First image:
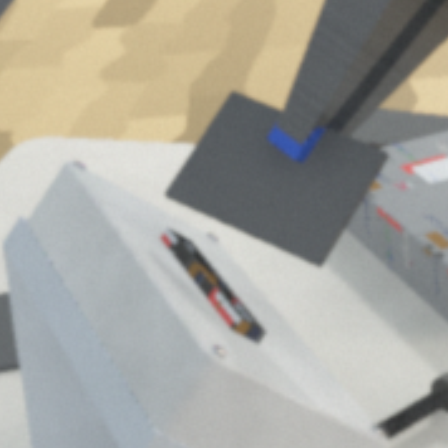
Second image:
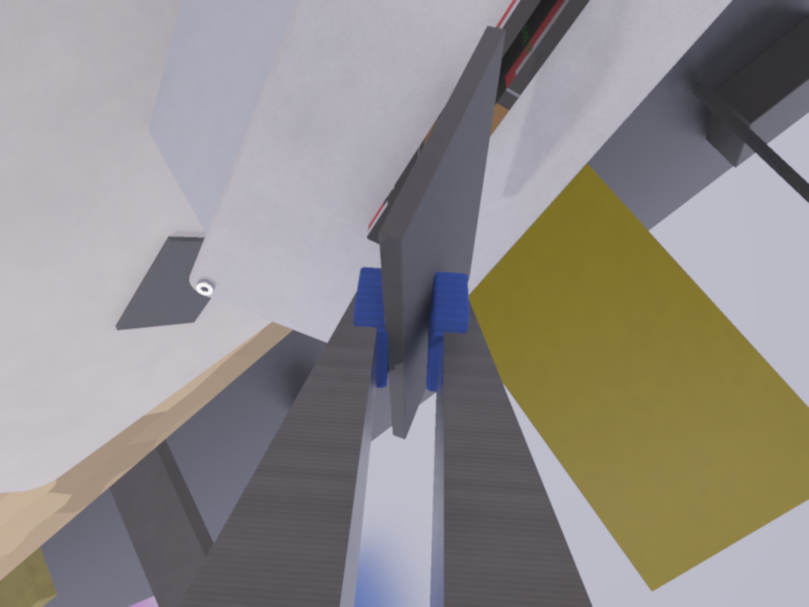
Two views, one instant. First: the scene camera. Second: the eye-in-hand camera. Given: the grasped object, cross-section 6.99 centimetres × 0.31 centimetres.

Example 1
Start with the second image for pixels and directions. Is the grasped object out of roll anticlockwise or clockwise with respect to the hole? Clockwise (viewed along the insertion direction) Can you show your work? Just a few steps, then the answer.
Across its leading end, its midline runs from (469, 179) to (483, 182)
Matched to the hole, that would run from (470, 176) to (482, 185)
So it's rolled about 26° anticlockwise
Answer: Anticlockwise
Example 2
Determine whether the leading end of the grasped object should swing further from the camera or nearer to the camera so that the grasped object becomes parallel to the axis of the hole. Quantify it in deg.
10° further
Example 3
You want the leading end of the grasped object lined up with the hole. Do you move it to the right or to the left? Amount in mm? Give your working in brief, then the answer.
Leading end at (476, 180), hole at (461, 135)
Gap along the axis ≈ 18.9 mm
Pushed straight in, it lands at (474, 135)
Its miss has a component of 12.5 px to the right
Scale that way ≈ 4.3 px/mm
Offset = 12.5 / 4.3 = 2.9 mm
Answer: 2.9 mm left
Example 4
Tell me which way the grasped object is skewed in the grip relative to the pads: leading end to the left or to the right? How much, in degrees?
18° right
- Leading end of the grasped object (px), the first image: (239, 230)
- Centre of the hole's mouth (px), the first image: (214, 276)
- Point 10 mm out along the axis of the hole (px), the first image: (229, 253)
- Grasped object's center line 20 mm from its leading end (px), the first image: (269, 183)
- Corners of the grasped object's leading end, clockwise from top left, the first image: (163, 194), (317, 264), (320, 268), (166, 198)
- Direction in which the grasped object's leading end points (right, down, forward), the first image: [-0.52, 0.78, -0.34]
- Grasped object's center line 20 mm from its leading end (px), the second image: (445, 251)
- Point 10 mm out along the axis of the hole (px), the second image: (462, 158)
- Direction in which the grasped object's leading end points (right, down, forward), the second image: [0.36, -0.79, 0.50]
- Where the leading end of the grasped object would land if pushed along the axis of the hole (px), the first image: (210, 275)
